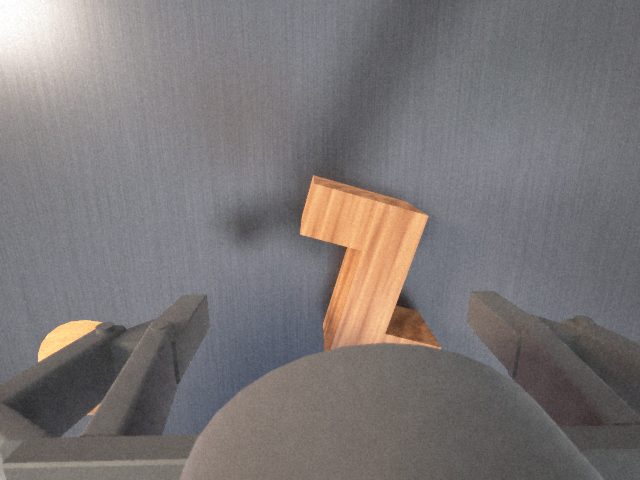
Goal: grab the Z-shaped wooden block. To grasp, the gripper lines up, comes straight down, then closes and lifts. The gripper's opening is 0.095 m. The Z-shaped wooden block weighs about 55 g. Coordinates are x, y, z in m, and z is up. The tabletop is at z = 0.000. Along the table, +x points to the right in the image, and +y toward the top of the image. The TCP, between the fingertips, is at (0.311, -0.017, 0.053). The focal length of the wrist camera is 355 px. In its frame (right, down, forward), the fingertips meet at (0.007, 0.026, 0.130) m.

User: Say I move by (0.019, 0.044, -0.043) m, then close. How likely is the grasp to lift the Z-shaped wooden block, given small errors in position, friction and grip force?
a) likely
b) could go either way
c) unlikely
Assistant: c

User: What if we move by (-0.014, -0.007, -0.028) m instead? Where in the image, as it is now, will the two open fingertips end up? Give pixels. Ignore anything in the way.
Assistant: (194, 297) and (409, 294)

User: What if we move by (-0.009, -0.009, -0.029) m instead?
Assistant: (208, 299) and (419, 297)

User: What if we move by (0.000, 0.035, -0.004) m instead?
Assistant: (203, 215) and (474, 213)
